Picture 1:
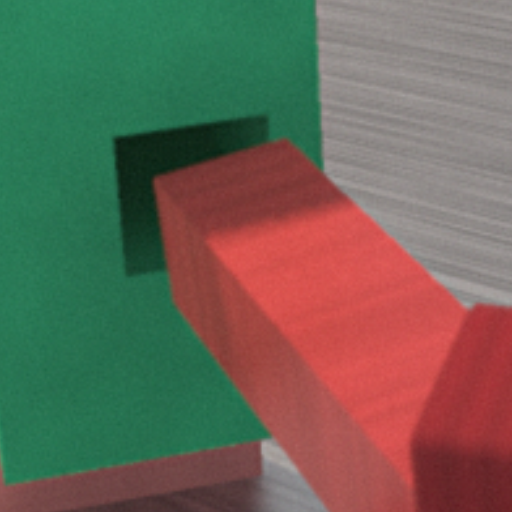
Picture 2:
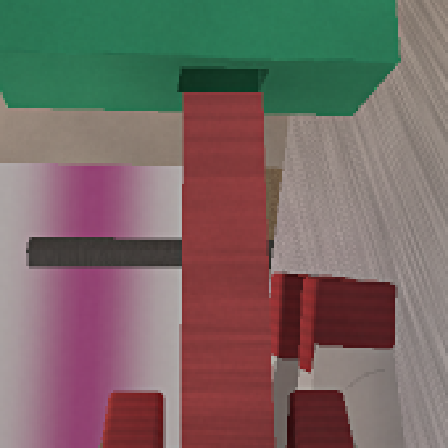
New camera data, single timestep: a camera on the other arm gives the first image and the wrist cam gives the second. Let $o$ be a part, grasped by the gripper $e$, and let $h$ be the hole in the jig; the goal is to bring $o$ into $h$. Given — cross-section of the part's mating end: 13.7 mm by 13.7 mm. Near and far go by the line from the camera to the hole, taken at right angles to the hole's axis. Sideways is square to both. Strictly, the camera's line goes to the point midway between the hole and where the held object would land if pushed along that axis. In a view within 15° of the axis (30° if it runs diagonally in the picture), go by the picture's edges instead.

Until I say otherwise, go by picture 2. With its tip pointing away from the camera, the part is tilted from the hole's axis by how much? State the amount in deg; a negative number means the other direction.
9

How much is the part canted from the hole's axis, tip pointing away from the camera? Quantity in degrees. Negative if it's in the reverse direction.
9

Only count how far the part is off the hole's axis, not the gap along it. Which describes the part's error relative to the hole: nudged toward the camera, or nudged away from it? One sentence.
It's nudged toward the camera.

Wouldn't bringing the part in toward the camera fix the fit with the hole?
No

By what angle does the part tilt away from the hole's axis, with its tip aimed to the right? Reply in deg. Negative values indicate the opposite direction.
-1

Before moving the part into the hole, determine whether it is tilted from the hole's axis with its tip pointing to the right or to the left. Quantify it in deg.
Left, 1°

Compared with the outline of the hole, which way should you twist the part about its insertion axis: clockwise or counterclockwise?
Twist it clockwise.

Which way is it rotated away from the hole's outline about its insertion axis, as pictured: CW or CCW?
CCW
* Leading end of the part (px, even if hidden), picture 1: (228, 218)
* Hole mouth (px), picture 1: (196, 196)
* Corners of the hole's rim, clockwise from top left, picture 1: (112, 137), (268, 113), (276, 252), (125, 277)
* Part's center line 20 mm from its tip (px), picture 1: (317, 320)
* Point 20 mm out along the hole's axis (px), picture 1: (245, 299)
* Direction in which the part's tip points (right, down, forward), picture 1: [-0.32, -0.29, 0.90]
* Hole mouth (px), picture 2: (221, 81)
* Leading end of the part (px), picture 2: (222, 107)
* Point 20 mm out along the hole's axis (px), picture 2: (221, 188)
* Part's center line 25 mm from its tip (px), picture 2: (223, 243)
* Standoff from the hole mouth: 5.5 mm
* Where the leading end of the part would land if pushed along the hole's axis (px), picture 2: (222, 77)
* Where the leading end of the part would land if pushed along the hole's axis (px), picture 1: (215, 192)
